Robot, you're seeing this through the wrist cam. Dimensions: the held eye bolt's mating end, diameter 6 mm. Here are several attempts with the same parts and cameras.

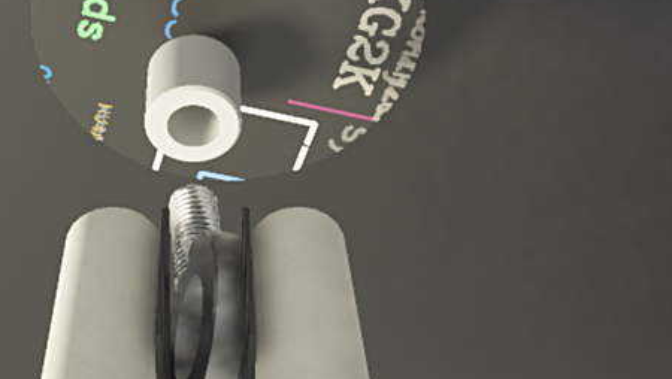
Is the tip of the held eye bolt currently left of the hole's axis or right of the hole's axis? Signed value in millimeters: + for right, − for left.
+0.1
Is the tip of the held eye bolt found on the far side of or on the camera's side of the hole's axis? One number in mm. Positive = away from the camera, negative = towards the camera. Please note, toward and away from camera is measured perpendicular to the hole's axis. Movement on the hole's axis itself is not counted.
+3.8
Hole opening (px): (193, 126)
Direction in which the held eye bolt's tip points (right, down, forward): [-0.06, -0.63, 0.77]
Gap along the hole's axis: 10.2 mm

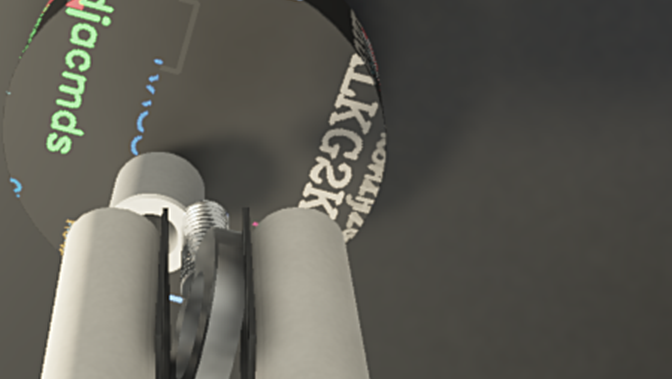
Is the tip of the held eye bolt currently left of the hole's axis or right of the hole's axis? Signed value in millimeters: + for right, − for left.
+6.4
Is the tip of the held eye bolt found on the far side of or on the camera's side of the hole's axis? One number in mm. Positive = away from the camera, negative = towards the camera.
-5.7
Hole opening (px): (151, 236)
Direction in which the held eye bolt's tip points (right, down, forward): [0.00, -0.51, 0.86]
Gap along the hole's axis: 3.0 mm

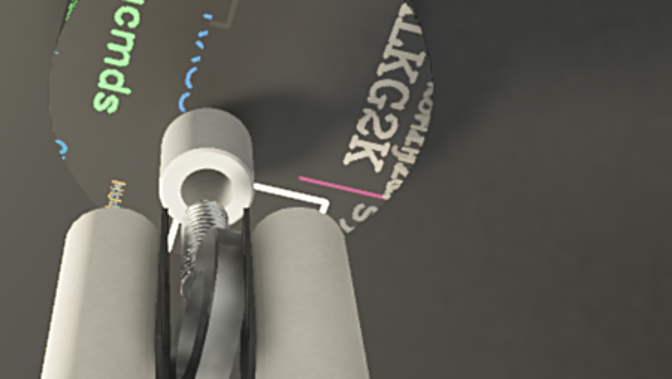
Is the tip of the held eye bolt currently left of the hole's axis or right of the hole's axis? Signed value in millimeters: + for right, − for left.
-0.2
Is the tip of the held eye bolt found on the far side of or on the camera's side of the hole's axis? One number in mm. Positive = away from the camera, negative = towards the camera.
+0.1
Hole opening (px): (207, 191)
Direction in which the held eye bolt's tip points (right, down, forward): [0.00, -0.51, 0.86]
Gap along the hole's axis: 6.7 mm

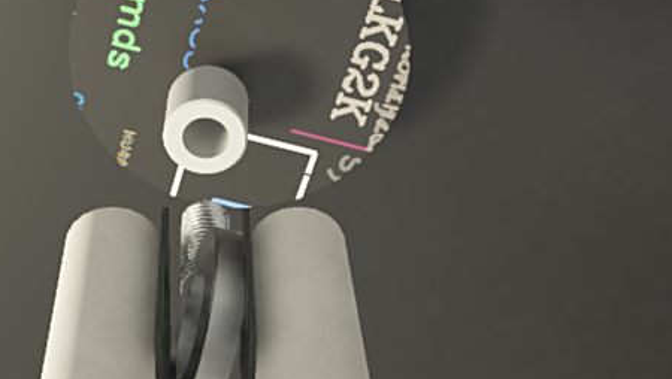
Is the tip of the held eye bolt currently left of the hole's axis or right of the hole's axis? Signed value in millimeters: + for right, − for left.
+0.8
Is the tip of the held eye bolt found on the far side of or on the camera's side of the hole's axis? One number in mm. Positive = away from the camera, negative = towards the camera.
-4.0
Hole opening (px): (205, 138)
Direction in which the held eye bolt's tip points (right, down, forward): [0.00, -0.51, 0.86]
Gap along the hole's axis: 28.1 mm

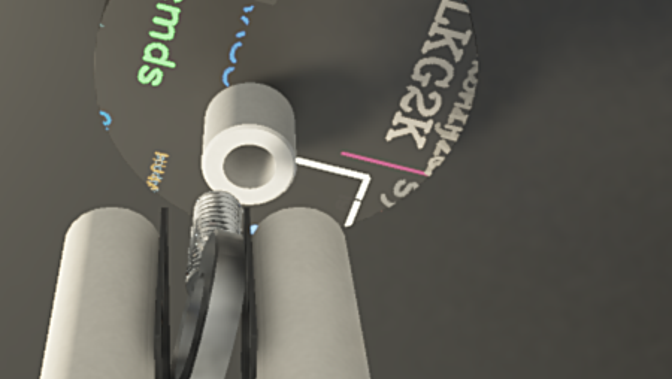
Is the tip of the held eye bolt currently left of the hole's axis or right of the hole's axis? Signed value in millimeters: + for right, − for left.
-3.7
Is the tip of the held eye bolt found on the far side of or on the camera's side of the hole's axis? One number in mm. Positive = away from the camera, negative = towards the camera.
+0.3
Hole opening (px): (249, 166)
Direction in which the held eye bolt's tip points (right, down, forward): [0.07, -0.59, 0.80]
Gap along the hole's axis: 9.3 mm

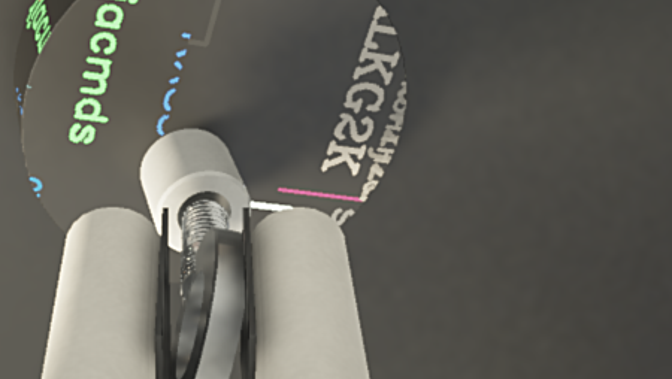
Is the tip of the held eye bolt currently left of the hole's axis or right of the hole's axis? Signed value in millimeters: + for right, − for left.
0.0
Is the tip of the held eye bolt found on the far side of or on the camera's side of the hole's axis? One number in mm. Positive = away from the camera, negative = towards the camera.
-0.2
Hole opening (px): (204, 215)
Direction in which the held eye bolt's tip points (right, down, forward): [0.00, -0.51, 0.86]
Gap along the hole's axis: 1.3 mm
